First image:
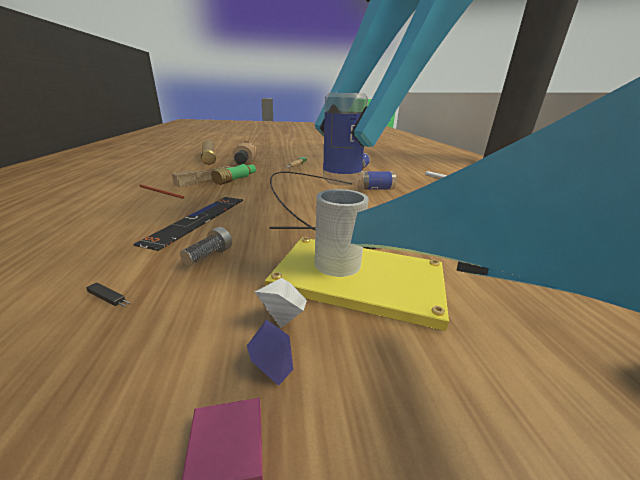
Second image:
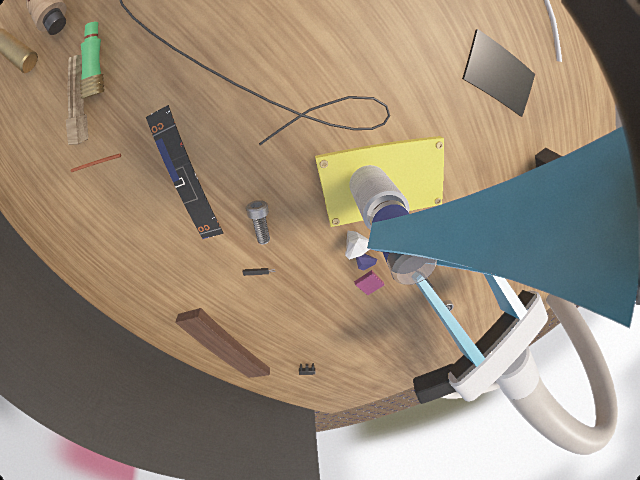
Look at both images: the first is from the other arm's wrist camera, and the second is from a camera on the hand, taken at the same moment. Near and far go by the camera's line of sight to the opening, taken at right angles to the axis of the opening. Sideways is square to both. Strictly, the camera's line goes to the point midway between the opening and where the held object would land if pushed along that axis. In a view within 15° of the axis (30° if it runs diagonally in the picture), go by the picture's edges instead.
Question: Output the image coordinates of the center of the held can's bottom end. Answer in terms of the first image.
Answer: [341, 180]

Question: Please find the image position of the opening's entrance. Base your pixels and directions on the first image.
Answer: [342, 196]

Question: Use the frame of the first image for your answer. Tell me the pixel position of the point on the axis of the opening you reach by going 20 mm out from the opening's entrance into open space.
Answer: [344, 164]

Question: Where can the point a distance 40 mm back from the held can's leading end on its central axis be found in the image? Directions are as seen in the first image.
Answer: [345, 110]

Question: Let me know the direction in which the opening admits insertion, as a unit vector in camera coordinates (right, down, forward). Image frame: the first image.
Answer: [-0.04, 0.89, 0.45]

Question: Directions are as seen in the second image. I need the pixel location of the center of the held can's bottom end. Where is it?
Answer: [387, 215]

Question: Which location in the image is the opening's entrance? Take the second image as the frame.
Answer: [386, 213]

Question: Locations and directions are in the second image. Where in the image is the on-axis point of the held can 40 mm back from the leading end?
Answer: [410, 258]

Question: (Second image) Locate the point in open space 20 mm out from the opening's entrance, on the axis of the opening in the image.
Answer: [396, 230]

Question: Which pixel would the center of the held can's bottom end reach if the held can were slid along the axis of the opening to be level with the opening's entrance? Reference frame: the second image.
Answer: [383, 208]

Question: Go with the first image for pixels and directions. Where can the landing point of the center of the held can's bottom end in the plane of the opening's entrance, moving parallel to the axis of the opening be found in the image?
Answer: [340, 194]

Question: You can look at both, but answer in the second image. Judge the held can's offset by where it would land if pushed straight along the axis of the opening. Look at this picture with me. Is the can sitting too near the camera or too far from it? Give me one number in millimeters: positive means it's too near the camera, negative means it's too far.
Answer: +4.5 mm

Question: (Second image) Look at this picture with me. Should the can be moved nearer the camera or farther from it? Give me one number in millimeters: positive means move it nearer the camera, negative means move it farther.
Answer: -4.5 mm
